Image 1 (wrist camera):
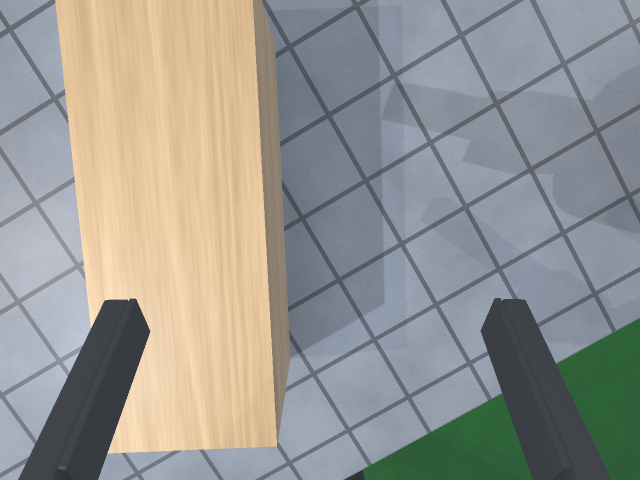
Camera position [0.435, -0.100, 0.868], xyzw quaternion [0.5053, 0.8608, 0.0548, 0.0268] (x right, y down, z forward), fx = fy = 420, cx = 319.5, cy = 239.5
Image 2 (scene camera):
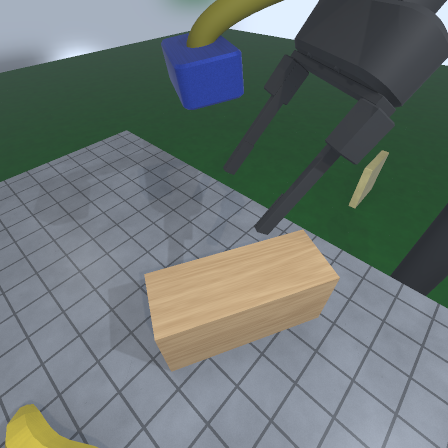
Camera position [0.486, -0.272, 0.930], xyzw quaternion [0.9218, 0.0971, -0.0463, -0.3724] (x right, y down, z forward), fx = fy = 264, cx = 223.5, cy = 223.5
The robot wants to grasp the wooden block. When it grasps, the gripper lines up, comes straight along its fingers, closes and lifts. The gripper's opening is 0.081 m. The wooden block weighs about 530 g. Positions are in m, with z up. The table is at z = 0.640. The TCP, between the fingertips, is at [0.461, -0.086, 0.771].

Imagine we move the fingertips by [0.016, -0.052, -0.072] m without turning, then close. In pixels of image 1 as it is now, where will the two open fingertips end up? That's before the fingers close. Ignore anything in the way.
[83, 233] and [285, 233]

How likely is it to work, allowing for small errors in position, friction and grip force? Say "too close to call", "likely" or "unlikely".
likely

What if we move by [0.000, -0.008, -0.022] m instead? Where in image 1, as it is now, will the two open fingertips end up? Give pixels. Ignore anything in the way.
[149, 277] and [430, 277]

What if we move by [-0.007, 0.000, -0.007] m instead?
[168, 282] and [489, 282]

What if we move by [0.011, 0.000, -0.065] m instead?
[199, 290] and [405, 290]

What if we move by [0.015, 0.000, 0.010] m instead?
[94, 387] and [469, 385]
